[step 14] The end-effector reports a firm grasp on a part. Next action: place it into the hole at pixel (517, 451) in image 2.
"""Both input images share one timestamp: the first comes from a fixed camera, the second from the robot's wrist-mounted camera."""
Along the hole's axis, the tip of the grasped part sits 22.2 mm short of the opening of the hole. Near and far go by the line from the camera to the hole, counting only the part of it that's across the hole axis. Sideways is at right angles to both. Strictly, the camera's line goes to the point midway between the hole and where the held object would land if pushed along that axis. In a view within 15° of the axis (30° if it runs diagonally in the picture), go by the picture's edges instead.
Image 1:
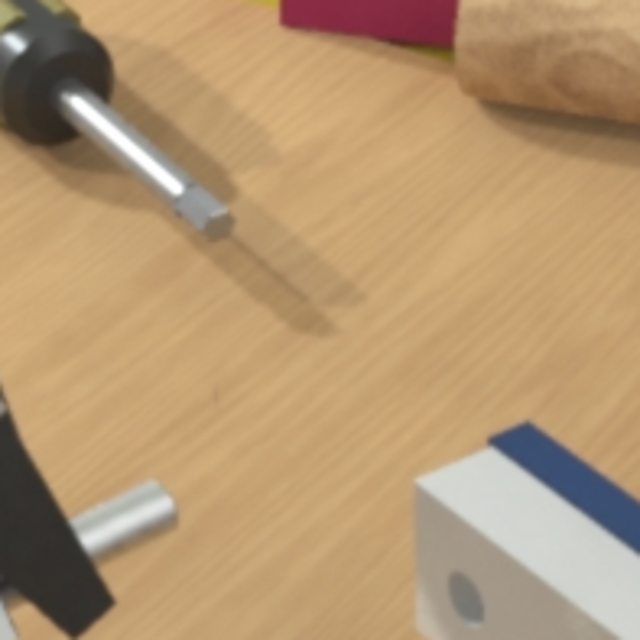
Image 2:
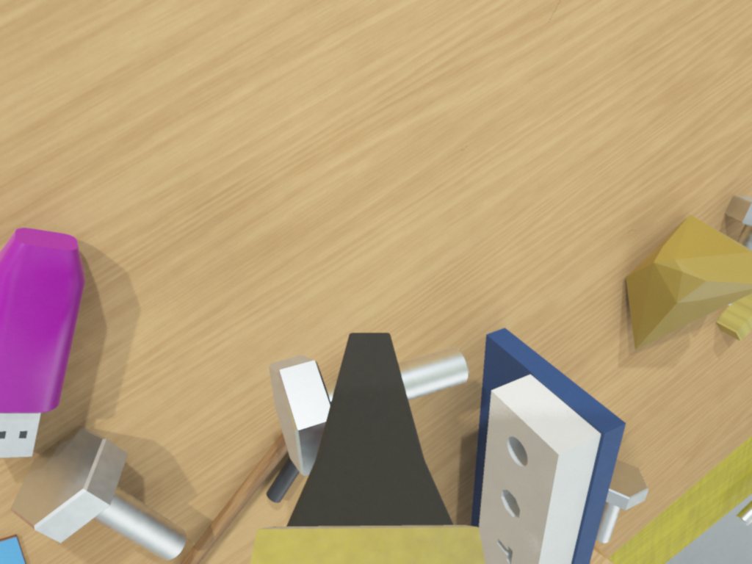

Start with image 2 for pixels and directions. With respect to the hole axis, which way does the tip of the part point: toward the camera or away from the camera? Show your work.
If it were straight, the part would be seen about 62° from end-on
It's seen about 65° from end-on
Its tail end leans 65 - 62 = 3° away from the camera, so its tip points toward the camera
Answer: toward
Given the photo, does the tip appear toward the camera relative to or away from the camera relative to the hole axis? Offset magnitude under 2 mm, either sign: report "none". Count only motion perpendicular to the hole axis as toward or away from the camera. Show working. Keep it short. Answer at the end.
Image 2: tip at [460, 364], hole at [517, 451]
Image 1: tip at [165, 503], hole at [465, 599]
Let g be the gap along the axis, d the offset away from image 2's camera, and s the offset downward in image 2
s ≈ -23.3 mm
In image 2 it looks 2.3 mm out along the axis: 0.87 g + 0.49 d + 0.04 s = 2.3
In image 1 it looks -29.9 mm across the axis (down is positive): 0.99 d - 0.13 s = -29.9
Solving: g = 22.4 mm, d = -33.3 mm
Answer: toward
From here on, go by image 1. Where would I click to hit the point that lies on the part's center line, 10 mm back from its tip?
[106, 533]
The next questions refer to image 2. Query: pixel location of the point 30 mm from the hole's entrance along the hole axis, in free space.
[421, 496]
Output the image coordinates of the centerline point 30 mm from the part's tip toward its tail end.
[326, 404]
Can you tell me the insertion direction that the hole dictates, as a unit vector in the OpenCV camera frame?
[0.89, -0.26, 0.38]
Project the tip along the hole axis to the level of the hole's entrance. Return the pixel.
[541, 333]
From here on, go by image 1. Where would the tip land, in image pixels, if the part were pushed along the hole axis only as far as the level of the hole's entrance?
[295, 450]
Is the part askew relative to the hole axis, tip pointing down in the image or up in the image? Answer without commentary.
up
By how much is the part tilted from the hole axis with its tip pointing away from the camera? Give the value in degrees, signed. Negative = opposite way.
-3
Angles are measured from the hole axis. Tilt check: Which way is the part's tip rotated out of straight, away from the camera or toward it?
The tip is rotated 3° toward the camera.
